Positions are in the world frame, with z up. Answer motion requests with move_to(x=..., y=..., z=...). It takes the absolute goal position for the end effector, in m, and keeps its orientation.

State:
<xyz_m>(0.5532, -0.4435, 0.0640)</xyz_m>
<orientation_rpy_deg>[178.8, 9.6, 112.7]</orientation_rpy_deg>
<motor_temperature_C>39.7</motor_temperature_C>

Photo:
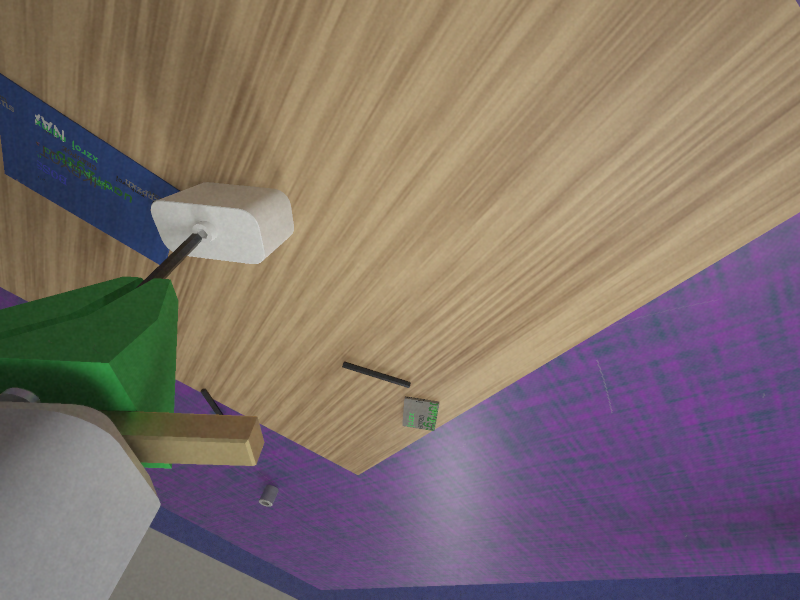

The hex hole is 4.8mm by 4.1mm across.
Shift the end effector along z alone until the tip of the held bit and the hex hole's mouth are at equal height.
move_to(x=0.5532, y=-0.4435, z=0.0610)
